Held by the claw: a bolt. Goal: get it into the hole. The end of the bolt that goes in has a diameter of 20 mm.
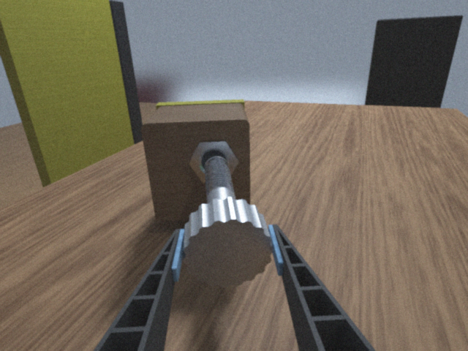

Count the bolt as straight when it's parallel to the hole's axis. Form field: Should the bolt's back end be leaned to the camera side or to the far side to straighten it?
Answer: The back end should be leaned 5° to the camera side.
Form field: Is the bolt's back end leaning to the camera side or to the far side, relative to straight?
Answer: The back end leans 5° to the far side.
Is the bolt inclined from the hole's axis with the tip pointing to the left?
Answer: yes
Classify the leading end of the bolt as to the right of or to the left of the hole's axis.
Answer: right
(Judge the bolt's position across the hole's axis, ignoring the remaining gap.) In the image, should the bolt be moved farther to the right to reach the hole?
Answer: No
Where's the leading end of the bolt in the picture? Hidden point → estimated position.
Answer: [216, 166]
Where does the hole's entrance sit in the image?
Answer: [213, 162]
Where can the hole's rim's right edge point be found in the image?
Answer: [226, 163]
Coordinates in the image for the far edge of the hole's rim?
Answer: [213, 174]
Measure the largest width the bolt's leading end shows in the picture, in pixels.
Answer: 22 px
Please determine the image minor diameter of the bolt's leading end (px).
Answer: 19 px
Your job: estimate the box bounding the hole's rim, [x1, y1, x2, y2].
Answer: [201, 150, 226, 174]
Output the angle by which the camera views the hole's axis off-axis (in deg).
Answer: 22°
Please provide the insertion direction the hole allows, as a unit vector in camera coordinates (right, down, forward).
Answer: [-0.04, -0.41, 0.91]
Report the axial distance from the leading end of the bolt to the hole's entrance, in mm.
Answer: 7.5 mm
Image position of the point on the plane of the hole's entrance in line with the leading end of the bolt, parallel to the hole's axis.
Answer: [216, 163]
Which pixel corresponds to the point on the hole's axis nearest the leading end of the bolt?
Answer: [213, 166]
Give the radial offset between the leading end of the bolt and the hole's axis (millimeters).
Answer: 2.4 mm
